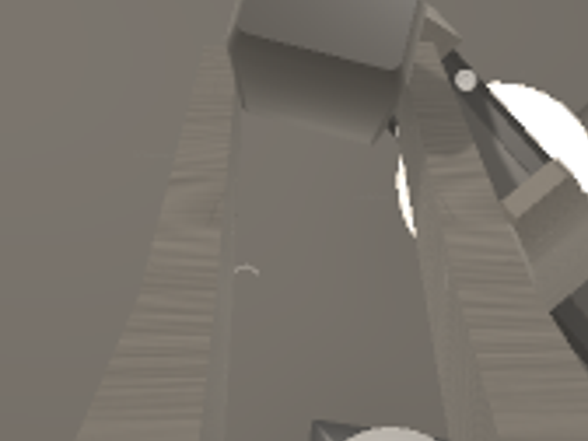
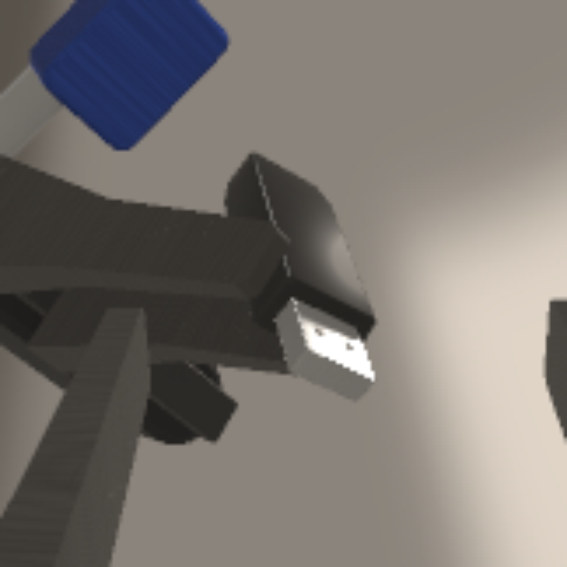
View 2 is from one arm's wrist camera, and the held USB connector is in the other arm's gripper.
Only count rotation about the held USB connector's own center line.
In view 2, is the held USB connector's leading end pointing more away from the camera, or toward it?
toward
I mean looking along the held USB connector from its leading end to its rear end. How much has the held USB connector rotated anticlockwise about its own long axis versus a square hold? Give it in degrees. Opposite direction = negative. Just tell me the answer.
15.8
